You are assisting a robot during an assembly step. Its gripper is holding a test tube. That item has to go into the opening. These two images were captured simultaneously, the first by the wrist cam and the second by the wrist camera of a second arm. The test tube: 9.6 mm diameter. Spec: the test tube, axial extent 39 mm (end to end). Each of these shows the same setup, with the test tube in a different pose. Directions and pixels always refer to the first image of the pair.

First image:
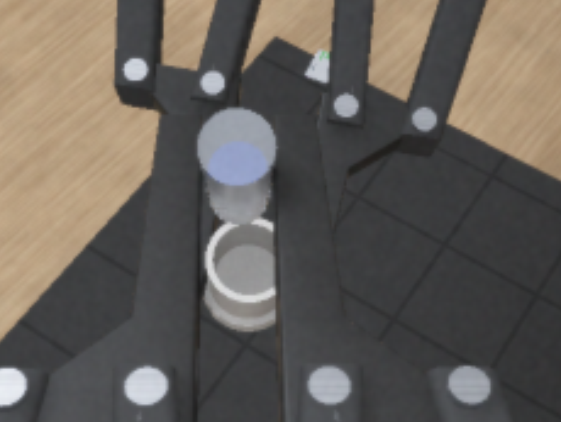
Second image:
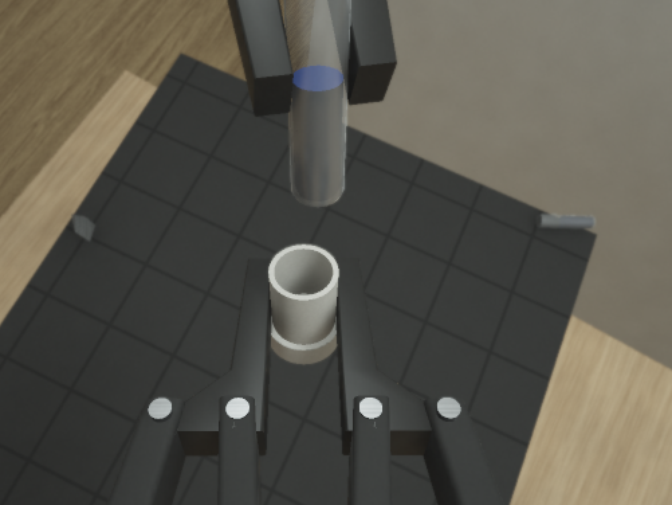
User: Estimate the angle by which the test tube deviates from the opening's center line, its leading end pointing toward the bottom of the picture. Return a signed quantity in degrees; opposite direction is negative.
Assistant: -7
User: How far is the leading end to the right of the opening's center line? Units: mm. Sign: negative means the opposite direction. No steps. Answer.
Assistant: -1.9
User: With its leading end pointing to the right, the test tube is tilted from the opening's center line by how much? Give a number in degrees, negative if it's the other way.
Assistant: 0
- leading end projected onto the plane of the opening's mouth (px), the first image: [238, 236]

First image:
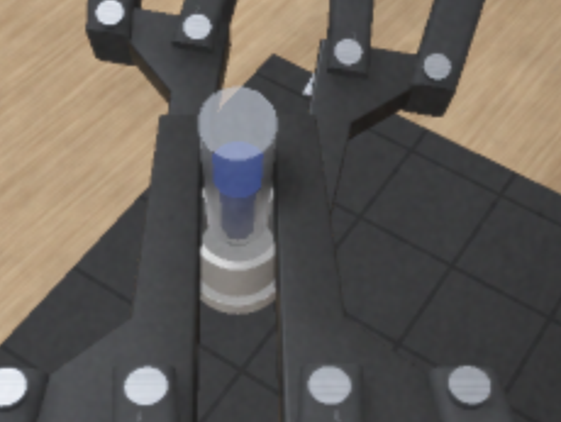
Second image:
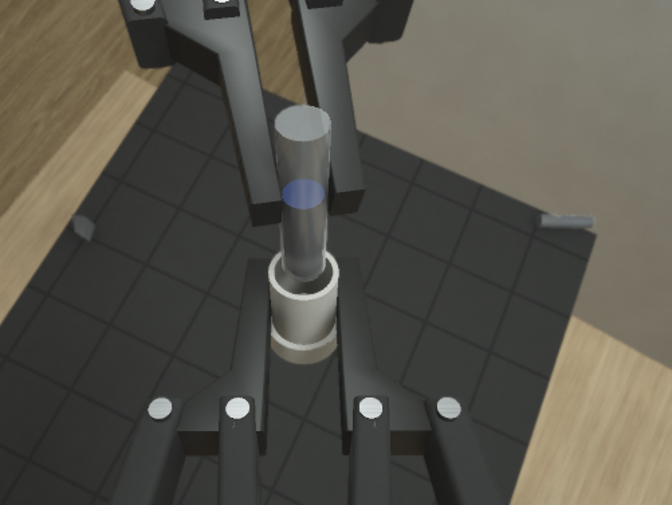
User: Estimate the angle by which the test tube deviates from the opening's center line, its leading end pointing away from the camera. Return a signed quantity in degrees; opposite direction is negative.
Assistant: 0
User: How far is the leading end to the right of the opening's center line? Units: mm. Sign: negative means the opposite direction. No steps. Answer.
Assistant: 0.0
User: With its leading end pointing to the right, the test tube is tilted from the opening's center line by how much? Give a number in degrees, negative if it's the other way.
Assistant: 0
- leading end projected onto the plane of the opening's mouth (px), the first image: [237, 221]

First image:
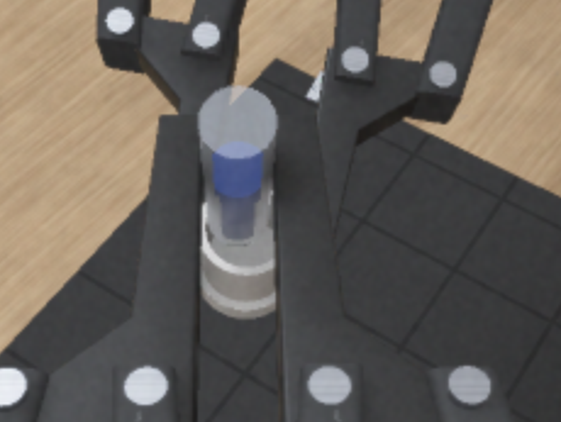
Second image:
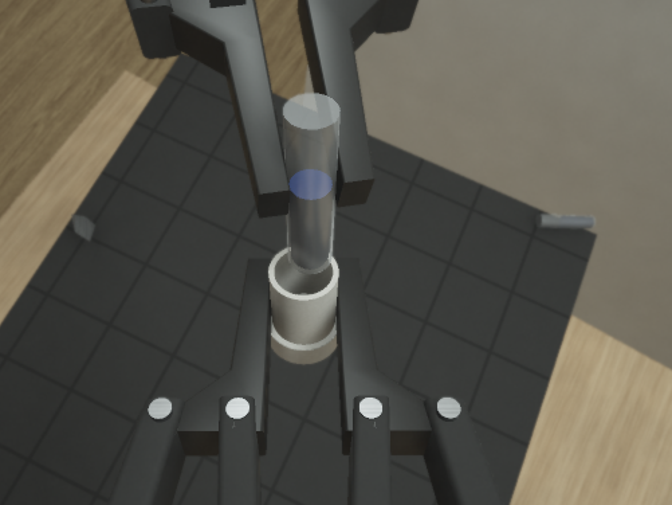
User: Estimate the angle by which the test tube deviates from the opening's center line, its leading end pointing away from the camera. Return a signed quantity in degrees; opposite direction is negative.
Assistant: 0
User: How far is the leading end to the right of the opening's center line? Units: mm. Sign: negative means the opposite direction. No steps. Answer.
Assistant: -1.4
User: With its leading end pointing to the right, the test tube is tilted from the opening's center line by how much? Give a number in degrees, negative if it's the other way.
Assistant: 0
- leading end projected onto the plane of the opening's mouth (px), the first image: [238, 226]

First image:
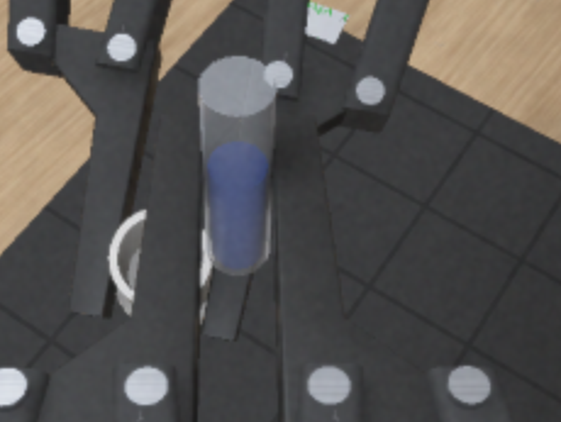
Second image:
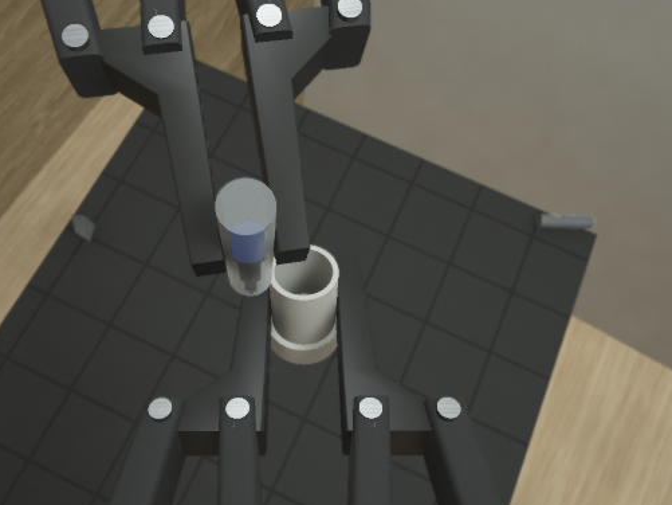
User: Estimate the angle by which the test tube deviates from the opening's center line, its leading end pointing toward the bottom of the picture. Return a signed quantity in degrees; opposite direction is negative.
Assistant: 22
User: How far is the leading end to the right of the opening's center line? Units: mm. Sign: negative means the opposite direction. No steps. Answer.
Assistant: 11.9
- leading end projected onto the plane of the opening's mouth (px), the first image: [238, 253]

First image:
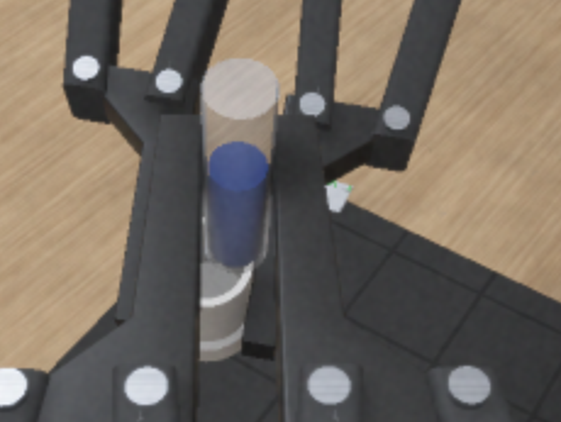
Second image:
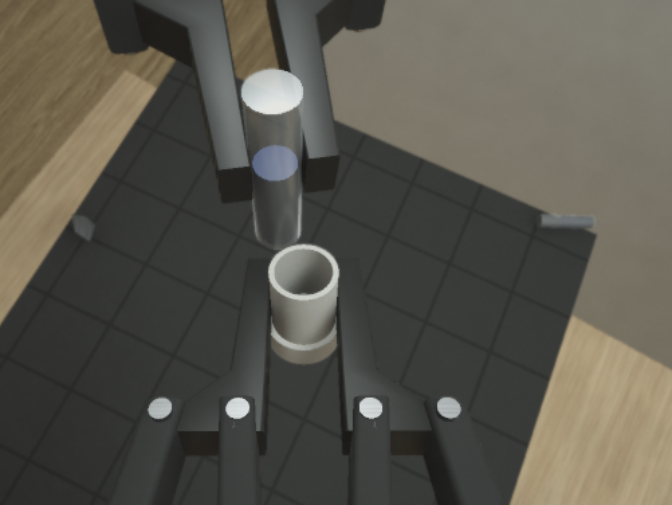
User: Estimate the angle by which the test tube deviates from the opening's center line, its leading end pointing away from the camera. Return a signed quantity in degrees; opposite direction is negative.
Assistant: -8
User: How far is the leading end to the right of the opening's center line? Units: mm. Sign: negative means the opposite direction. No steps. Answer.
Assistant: 4.9
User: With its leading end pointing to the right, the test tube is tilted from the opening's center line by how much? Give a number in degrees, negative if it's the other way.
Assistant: -1
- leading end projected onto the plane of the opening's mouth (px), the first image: [235, 275]

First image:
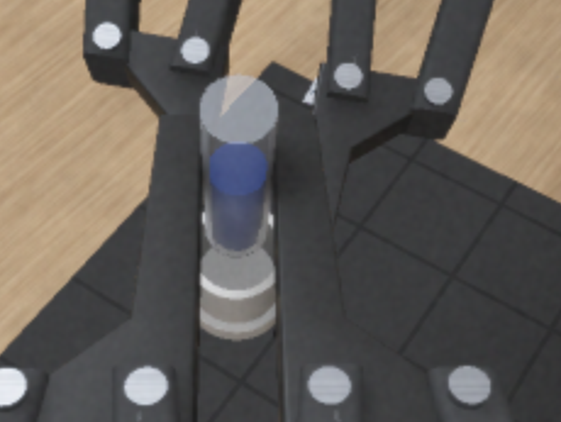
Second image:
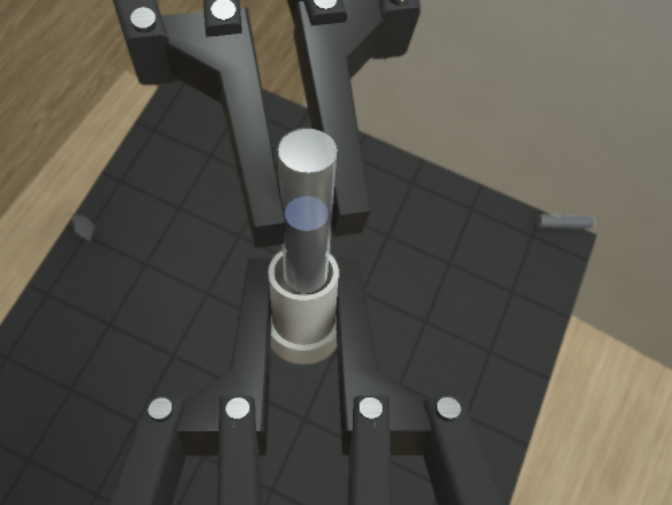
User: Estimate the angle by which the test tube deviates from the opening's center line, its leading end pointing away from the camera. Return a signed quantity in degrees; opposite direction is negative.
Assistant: -6
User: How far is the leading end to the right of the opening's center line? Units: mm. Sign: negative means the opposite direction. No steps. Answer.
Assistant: 0.1
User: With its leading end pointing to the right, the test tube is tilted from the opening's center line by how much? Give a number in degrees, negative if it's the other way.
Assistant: -1
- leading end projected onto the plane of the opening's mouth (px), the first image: [236, 233]
